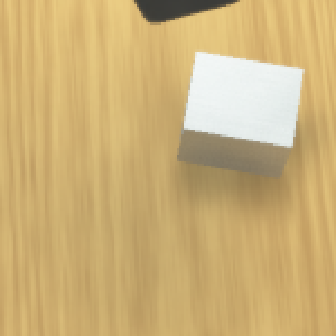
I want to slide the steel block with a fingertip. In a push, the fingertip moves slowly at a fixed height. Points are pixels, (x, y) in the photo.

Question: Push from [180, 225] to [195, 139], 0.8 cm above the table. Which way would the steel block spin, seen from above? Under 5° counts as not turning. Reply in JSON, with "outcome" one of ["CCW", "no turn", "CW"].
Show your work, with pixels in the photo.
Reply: In the photo, it goes mostly up.
The center of mass is at [238, 115]. Projected to the push's height, it's at [236, 124].
The push's line passes left of the center of mass.
Pushing up, left of the center of mass, turns it clockwise.
Answer: {"outcome": "CW"}
